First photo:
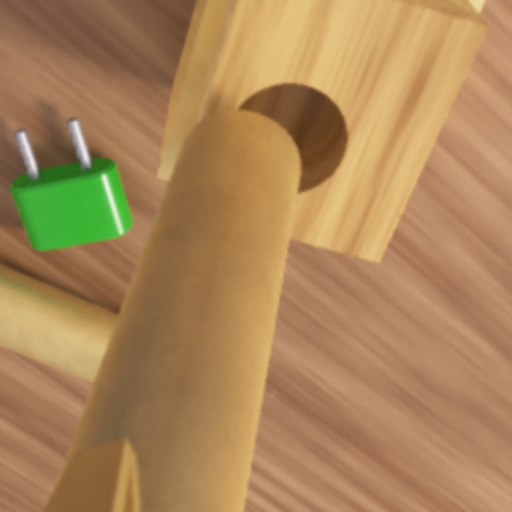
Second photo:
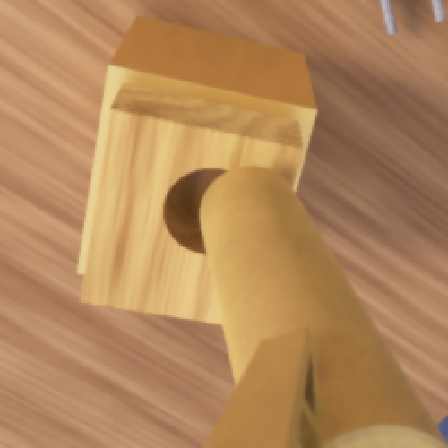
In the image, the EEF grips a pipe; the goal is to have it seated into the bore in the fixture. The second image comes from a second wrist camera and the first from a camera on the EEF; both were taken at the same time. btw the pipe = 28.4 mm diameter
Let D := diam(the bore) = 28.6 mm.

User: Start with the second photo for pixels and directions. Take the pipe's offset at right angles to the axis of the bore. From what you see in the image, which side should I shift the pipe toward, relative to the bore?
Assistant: The left

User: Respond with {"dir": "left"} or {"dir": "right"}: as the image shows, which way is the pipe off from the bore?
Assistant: {"dir": "right"}

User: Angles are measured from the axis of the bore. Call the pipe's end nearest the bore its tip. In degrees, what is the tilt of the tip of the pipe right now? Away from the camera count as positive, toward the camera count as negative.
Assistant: +7.2°

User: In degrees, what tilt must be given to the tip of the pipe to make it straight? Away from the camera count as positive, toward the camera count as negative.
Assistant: -7.2°

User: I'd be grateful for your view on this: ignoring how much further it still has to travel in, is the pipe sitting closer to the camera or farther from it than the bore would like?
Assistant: closer

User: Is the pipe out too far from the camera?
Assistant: No

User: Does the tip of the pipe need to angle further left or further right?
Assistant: Further right

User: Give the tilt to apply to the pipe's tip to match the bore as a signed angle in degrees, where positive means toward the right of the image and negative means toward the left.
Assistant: +7.0°
